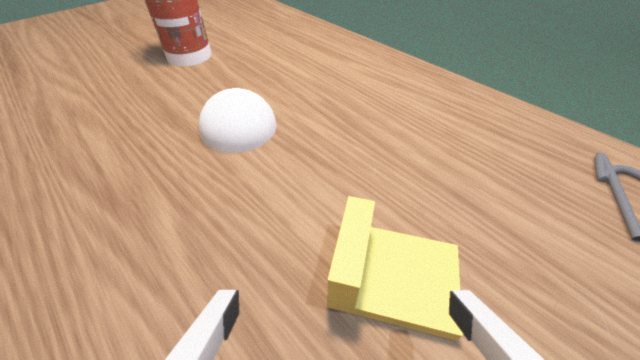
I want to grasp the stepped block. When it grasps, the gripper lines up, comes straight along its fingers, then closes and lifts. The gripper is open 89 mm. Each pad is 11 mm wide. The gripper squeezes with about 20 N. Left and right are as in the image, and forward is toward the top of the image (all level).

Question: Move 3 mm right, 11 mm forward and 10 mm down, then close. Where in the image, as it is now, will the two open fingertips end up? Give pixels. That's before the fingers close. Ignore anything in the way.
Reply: (253, 286) and (440, 287)

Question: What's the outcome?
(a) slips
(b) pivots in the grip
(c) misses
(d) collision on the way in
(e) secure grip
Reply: c
